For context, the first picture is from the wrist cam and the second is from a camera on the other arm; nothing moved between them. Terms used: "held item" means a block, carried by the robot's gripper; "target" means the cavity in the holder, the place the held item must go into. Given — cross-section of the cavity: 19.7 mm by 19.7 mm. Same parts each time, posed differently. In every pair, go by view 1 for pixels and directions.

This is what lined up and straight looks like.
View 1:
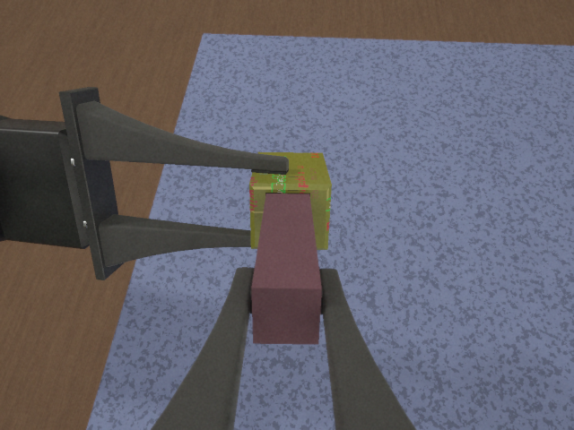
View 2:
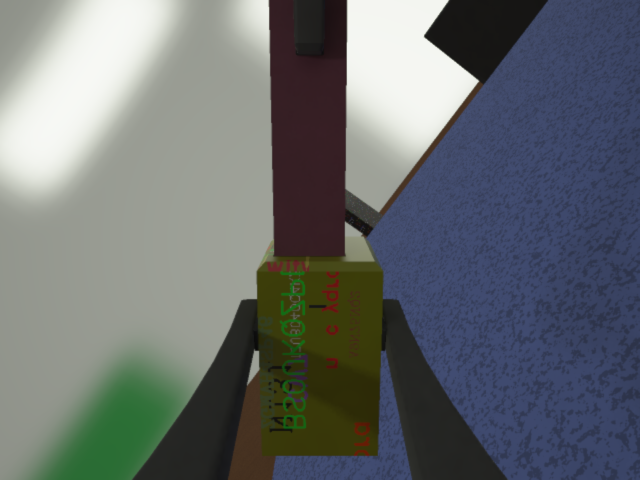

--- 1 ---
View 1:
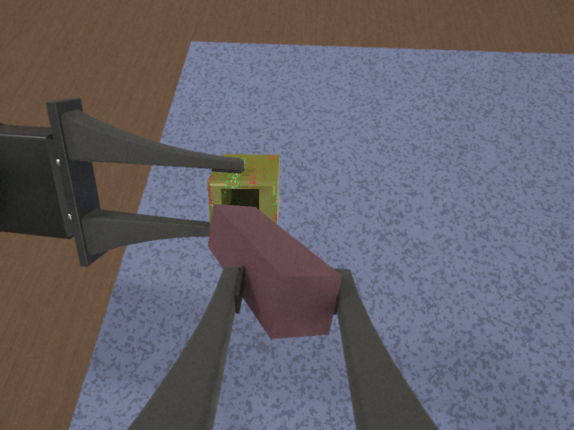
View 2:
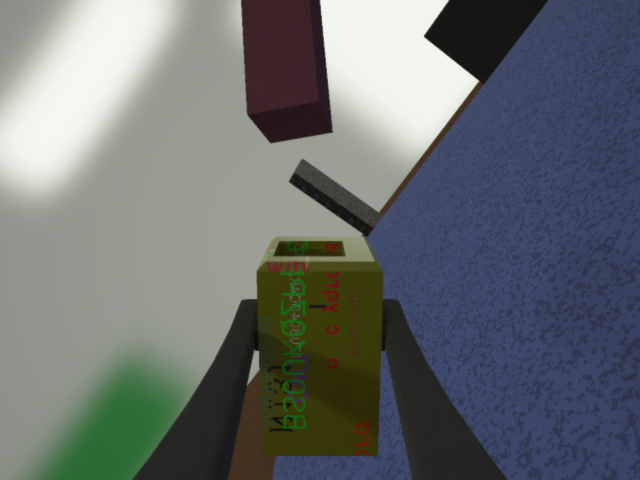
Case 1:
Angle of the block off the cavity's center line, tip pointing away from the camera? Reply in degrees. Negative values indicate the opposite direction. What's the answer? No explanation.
13
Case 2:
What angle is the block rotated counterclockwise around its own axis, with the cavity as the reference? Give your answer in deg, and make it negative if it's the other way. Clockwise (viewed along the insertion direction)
-12
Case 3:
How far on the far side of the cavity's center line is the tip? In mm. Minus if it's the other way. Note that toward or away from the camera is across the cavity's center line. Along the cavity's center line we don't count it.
-4.6
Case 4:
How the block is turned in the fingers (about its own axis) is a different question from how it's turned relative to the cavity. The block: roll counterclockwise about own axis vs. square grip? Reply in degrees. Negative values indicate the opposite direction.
-10
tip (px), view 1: (231, 226)
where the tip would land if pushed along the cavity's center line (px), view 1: (240, 198)
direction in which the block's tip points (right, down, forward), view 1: [-0.41, -0.29, 0.87]

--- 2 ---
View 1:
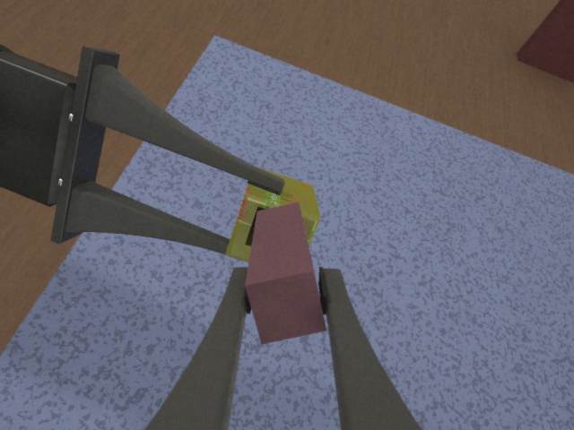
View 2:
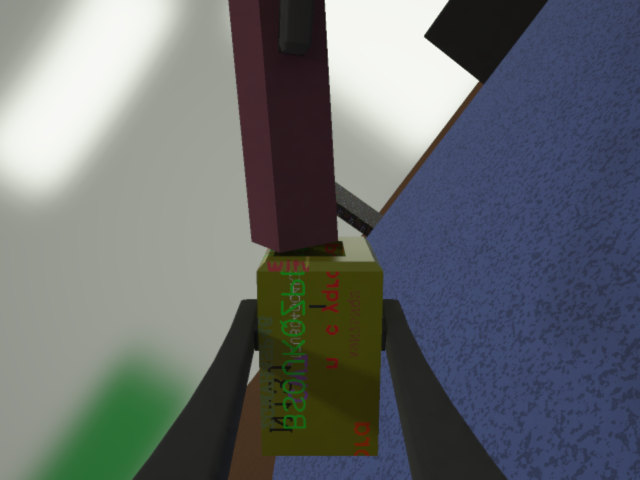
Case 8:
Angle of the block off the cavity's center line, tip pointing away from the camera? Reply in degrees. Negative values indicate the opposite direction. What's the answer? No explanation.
3
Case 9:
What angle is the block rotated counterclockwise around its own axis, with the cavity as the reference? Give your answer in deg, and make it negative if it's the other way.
32
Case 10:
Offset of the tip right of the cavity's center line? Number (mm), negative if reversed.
4.9
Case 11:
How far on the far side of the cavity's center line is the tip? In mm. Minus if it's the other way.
-3.7
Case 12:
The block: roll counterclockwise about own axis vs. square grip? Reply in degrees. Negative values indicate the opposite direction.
13
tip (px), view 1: (282, 226)
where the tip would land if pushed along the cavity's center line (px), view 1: (282, 225)
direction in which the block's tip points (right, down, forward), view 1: [-0.02, -0.28, 0.96]

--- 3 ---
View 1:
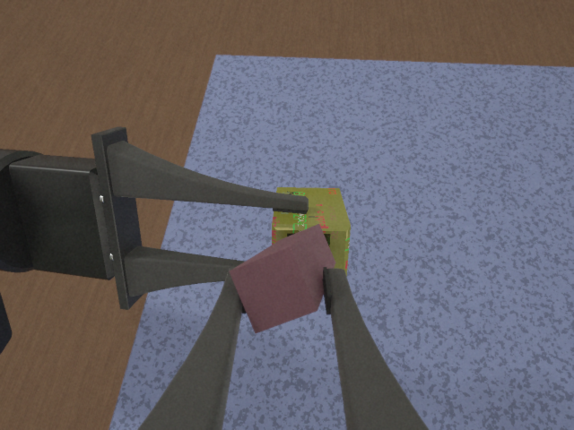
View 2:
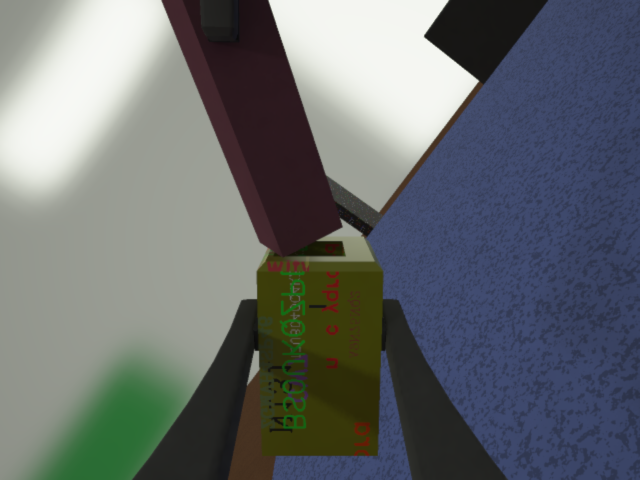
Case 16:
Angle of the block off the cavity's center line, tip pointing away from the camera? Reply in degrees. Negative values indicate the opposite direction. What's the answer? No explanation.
19
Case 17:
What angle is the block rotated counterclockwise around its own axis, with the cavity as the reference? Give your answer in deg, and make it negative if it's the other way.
26
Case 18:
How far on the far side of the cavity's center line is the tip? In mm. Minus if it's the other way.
-3.0
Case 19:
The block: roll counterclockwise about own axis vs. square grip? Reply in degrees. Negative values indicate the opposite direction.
24
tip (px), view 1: (308, 250)
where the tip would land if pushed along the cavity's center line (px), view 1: (307, 247)
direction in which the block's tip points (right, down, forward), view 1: [0.18, -0.06, 0.98]

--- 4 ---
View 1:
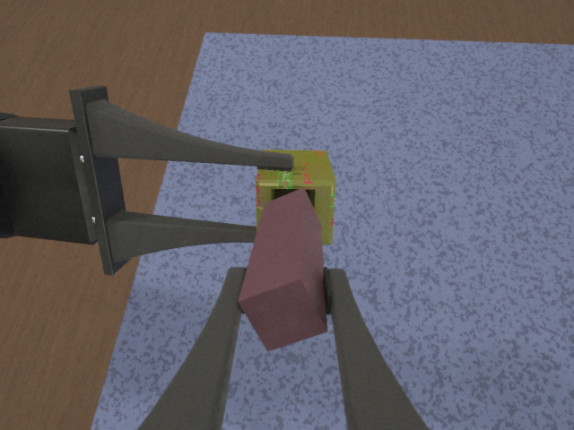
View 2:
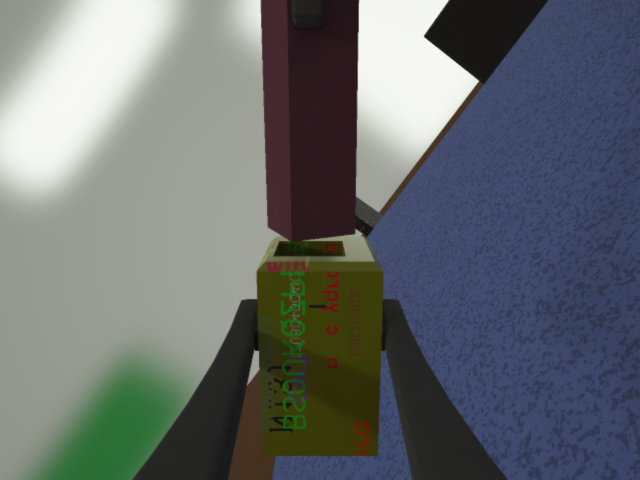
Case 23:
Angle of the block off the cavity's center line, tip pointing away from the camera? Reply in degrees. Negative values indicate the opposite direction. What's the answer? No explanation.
0
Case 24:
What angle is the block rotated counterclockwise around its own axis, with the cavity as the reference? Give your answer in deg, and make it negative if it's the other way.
25
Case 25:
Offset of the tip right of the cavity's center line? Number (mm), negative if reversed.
0.0
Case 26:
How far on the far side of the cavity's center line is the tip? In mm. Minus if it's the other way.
0.0
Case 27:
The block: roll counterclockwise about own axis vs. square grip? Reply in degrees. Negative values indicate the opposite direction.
25
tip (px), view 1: (293, 213)
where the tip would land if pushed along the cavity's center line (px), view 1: (292, 209)
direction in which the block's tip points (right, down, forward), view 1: [0.05, -0.39, 0.92]
